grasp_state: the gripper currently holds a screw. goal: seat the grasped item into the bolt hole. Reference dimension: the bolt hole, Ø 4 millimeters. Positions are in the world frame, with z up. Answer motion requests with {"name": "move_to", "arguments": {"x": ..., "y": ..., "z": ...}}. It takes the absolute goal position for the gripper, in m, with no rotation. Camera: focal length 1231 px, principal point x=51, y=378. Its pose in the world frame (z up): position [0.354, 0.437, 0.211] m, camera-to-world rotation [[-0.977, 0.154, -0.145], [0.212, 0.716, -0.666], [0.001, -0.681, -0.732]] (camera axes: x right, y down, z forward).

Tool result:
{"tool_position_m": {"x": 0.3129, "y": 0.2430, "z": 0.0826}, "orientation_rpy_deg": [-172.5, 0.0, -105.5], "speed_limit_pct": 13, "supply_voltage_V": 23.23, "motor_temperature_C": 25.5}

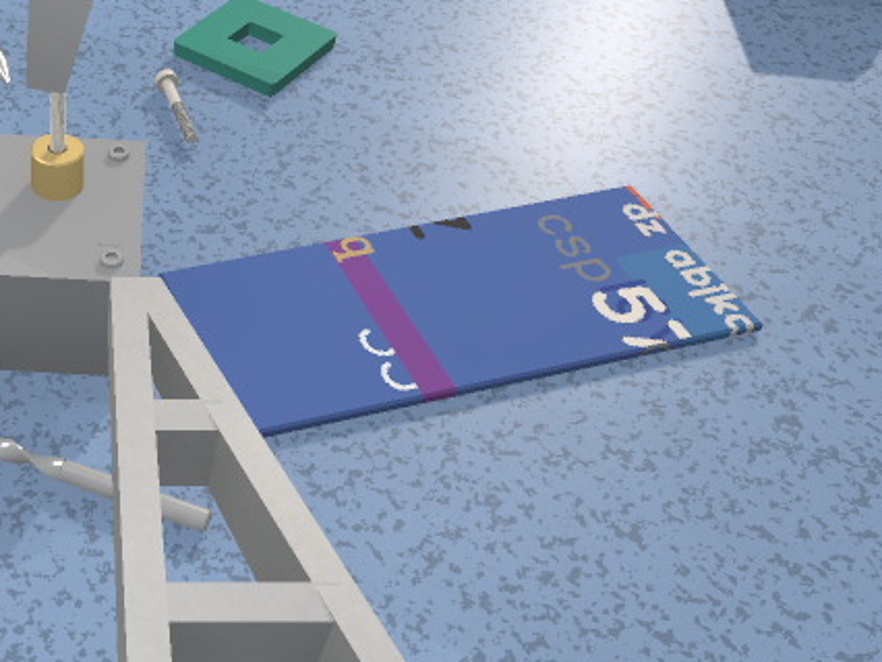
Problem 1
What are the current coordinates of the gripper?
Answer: {"x": 0.3129, "y": 0.2430, "z": 0.0826}
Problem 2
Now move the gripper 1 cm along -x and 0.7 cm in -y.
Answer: {"name": "move_to", "arguments": {"x": 0.3029, "y": 0.2360, "z": 0.0826}}
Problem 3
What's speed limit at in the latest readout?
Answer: 13%
